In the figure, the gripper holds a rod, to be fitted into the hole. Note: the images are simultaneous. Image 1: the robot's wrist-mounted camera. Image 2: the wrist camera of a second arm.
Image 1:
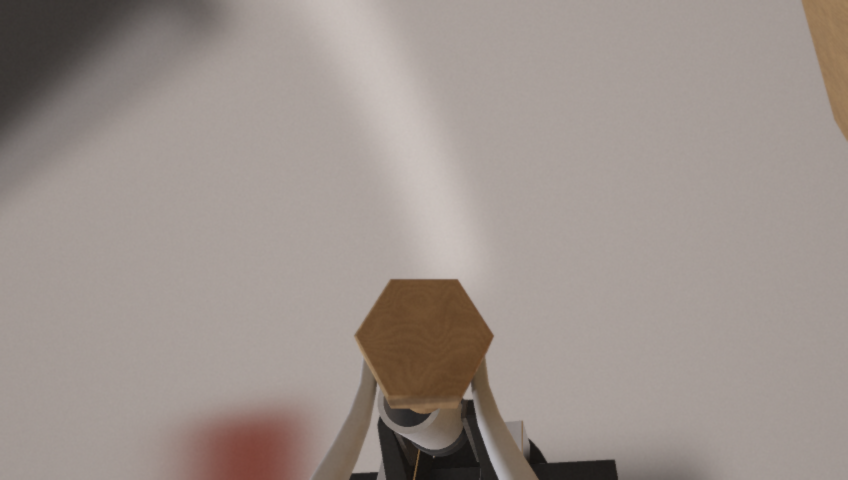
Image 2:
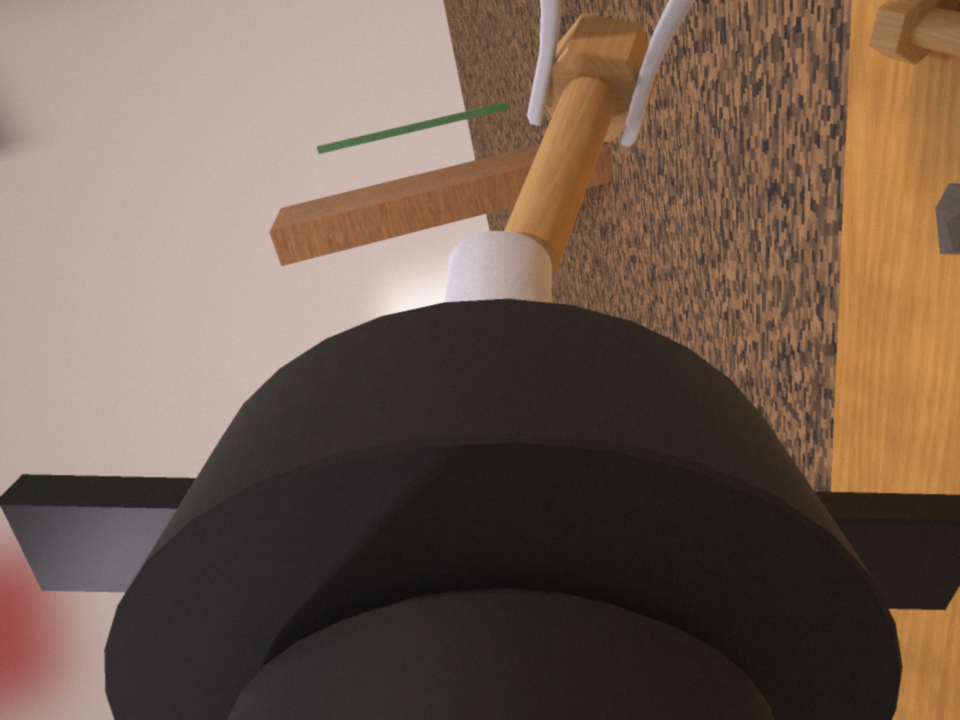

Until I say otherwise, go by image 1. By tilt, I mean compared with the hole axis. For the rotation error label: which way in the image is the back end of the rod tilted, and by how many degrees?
Right, 16°
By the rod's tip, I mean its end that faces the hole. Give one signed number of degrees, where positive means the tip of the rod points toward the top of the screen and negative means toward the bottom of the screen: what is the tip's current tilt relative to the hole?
5
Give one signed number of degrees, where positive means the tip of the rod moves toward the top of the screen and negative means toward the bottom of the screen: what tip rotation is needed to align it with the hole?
-5
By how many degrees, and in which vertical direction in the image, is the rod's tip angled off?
5° up
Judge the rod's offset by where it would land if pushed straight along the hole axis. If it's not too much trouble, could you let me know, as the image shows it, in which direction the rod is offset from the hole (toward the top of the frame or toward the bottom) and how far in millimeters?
Toward the top of the frame, 1 mm
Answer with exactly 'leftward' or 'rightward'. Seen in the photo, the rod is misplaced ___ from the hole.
rightward
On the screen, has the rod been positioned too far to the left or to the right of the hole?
It has been positioned too far to the right.
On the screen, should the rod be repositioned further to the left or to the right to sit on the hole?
It should be repositioned further to the left.
